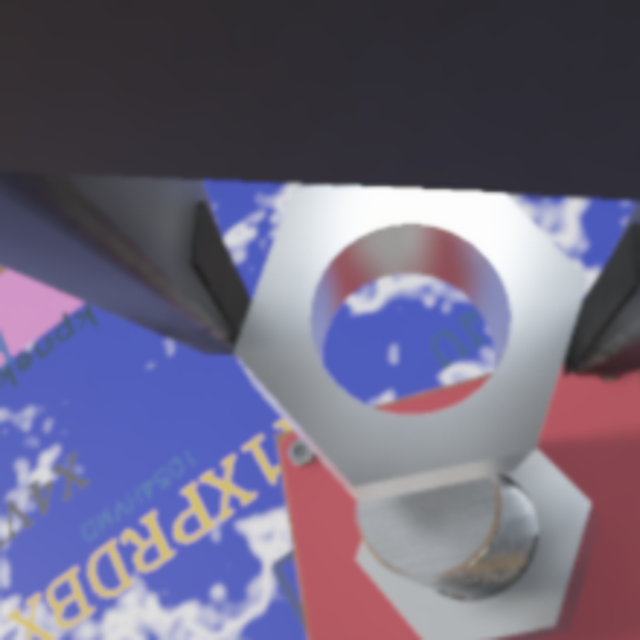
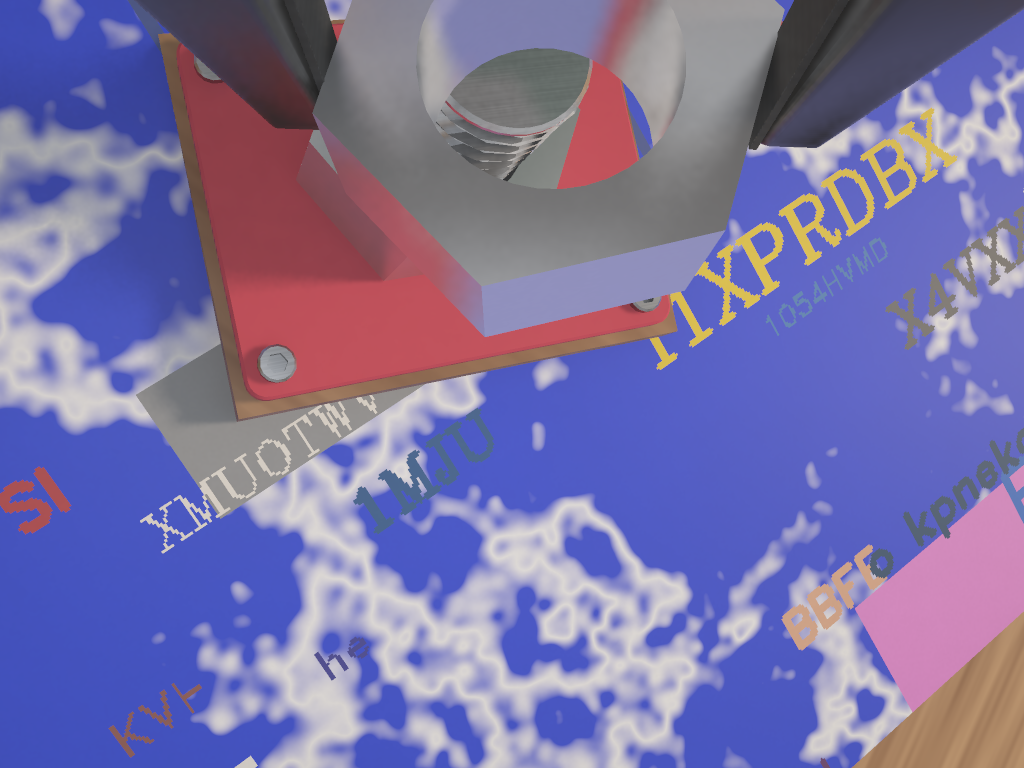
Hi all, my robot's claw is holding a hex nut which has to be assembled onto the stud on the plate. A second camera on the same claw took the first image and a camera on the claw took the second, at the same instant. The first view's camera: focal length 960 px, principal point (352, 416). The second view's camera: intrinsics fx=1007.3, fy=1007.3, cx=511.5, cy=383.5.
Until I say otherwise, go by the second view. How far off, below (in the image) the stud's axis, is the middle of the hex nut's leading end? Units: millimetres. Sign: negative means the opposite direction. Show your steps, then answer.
Leading end at (542, 150), stud at (510, 44)
Gap along the axis ≈ 14.6 mm
Pushed straight on, it lands at (503, 187)
Its miss has a component of 143.5 px down in the image
Scale that way ≈ 7.71 px/mm
Offset = 143.5 / 7.71 = 18.6 mm
So: 18.6

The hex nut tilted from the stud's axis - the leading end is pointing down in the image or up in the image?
down

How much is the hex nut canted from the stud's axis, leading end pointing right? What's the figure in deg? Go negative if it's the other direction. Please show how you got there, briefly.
Leading end at (542, 150)
20 mm back along its center line: (551, 62)
If it were straight, that would be at (614, 83)
The difference has a component of 59.9 px left
At about 10.22 px/mm, that's 59.9 / 10.22 = 5.9 mm
Its tail end leans asin(5.9 / 20) = 17° that way, so its leading end points right
So: 17

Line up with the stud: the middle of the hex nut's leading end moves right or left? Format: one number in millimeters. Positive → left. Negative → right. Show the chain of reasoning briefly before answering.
Leading end at (542, 150), stud at (510, 44)
Gap along the axis ≈ 14.6 mm
Pushed straight on, it lands at (503, 187)
Its miss has a component of 7.0 px left
Scale that way ≈ 7.63 px/mm
Offset = 7.0 / 7.63 = 0.9 mm
So: -0.9
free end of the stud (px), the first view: (425, 502)
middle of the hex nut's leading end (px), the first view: (407, 356)
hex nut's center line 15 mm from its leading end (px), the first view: (409, 328)
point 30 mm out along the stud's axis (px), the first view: (362, 460)
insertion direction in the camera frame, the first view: [0.33, 0.26, 0.91]
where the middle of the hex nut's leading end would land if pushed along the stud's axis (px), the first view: (433, 385)
